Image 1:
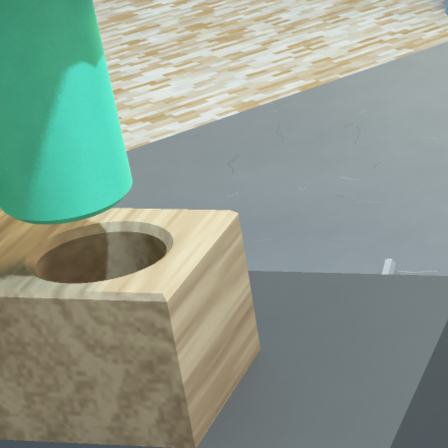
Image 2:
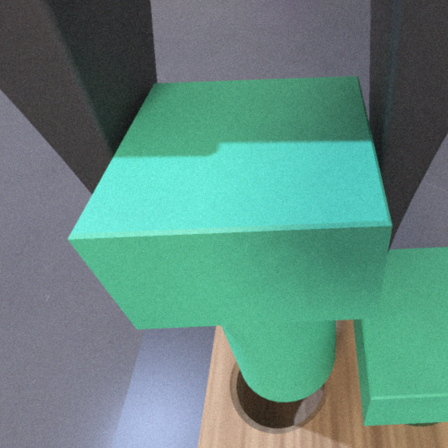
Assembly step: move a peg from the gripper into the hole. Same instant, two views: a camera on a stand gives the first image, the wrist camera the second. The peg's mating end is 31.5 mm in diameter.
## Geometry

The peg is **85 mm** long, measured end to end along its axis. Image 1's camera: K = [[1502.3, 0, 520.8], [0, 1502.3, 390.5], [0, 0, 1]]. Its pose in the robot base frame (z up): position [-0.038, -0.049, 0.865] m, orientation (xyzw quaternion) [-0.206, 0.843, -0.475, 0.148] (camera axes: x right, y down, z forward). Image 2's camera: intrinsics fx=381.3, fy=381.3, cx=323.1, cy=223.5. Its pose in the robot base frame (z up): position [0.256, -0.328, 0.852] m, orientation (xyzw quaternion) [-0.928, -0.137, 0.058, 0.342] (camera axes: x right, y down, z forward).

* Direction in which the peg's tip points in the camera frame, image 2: [0.02, 0.69, 0.73]
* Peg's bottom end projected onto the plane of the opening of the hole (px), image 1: (80, 254)
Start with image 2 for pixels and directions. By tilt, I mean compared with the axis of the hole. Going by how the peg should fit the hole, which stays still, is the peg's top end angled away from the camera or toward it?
The top end is angled 2.7 degrees away from the camera.
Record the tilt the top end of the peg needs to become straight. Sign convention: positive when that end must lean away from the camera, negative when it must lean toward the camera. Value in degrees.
-2.7°
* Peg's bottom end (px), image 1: (68, 198)
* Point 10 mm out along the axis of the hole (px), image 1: (91, 213)
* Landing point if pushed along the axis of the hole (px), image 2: (291, 370)
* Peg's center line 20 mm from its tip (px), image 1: (48, 121)
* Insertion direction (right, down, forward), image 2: [0.01, 0.65, 0.76]
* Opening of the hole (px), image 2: (280, 377)
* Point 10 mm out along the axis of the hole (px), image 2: (277, 367)
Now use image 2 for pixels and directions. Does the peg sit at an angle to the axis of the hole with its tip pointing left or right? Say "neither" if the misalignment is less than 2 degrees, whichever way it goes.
neither
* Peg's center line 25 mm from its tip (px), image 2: (280, 316)
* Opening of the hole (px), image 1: (99, 251)
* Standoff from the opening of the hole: 15 mm
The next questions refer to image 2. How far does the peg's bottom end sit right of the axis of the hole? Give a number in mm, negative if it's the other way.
+4
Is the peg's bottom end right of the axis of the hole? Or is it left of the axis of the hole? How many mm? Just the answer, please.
4 mm right
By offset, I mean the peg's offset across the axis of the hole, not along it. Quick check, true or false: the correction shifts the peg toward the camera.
True
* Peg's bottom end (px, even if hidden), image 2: (288, 354)
